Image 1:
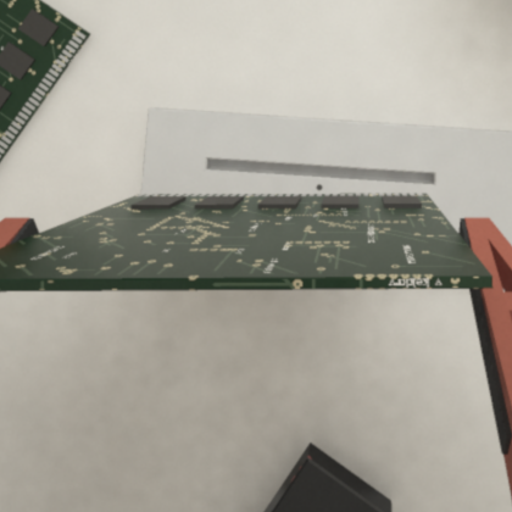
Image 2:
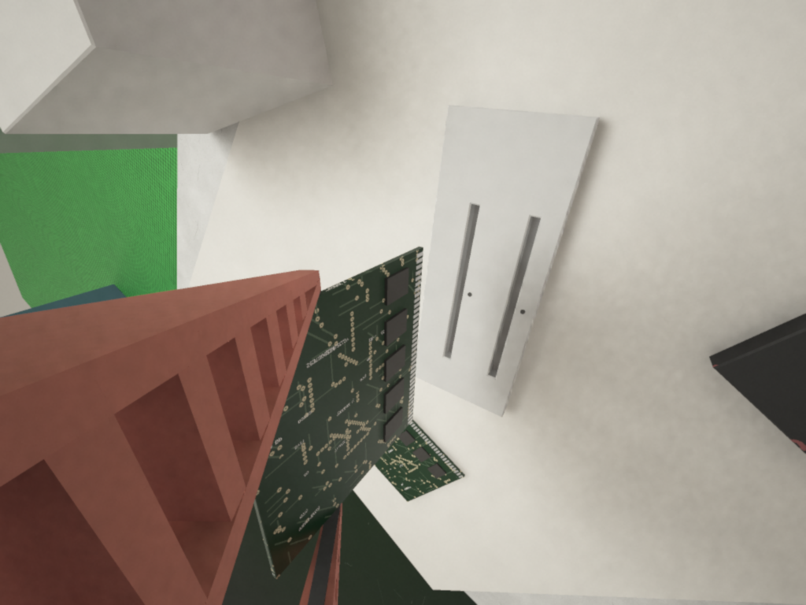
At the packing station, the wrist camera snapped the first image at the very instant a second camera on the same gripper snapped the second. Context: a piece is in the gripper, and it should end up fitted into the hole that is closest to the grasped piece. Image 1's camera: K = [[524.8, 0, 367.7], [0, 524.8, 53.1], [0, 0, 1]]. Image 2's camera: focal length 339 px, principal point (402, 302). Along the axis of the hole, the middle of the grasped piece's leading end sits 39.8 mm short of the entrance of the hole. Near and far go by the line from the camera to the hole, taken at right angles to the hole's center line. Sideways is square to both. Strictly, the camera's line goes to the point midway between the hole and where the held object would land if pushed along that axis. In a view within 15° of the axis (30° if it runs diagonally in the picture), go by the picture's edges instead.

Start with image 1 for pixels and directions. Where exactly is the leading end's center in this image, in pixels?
(283, 196)
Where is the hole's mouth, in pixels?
(320, 171)
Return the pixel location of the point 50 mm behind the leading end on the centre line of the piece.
(240, 246)
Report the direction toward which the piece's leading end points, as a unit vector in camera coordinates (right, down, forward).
[-0.02, 0.10, 0.99]
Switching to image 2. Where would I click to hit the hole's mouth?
(459, 290)
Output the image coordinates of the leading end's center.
(415, 344)
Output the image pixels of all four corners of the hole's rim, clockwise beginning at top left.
(470, 204), (479, 205), (450, 359), (443, 356)
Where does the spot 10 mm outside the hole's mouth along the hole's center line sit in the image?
(450, 299)
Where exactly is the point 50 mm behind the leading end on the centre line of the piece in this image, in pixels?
(315, 431)
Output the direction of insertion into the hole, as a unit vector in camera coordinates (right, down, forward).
[0.51, -0.38, 0.77]
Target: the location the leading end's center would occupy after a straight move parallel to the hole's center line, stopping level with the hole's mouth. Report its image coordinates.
(457, 303)
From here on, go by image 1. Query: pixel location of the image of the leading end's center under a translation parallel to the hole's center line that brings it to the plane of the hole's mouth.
(301, 171)
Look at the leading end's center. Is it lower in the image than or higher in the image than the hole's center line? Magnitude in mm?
higher, 0.1 mm
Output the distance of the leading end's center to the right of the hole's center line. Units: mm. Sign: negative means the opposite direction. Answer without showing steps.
-6.3
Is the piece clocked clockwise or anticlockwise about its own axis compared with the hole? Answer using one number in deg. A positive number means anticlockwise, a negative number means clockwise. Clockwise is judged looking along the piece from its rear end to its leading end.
3.8
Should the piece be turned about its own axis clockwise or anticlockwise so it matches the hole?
clockwise
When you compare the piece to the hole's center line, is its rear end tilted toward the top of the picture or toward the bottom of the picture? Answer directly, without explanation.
up
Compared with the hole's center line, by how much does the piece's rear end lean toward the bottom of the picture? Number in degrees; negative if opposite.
-2.7
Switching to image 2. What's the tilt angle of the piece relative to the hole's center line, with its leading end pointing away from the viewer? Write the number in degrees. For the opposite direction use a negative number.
-0.9
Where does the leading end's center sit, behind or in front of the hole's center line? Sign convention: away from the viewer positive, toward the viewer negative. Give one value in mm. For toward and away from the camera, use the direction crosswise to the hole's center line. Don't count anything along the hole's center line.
5.2
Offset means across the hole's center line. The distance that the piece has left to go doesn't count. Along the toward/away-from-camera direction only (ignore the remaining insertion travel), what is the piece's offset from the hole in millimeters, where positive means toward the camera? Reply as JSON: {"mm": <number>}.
{"mm": -5.2}
